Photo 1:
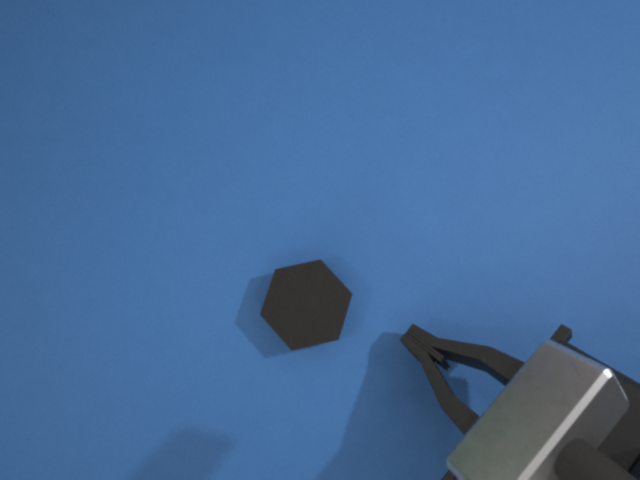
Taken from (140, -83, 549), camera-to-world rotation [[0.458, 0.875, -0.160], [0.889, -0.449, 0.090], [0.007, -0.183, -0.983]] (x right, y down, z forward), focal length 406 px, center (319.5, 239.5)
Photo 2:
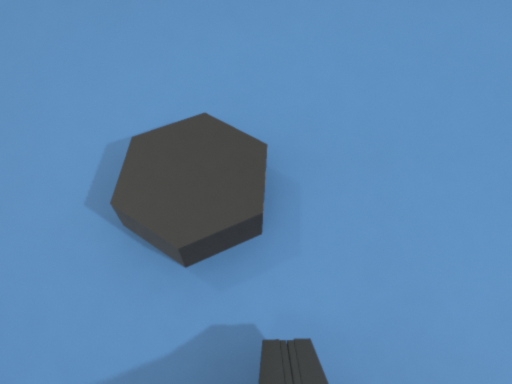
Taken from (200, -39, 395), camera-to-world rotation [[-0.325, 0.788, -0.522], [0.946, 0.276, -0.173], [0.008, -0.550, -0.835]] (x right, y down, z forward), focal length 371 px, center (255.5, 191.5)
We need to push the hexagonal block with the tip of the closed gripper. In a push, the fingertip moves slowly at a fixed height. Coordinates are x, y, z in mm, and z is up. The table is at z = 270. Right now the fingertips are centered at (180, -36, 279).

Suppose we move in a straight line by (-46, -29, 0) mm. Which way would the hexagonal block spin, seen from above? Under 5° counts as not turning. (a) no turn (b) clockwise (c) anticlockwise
c
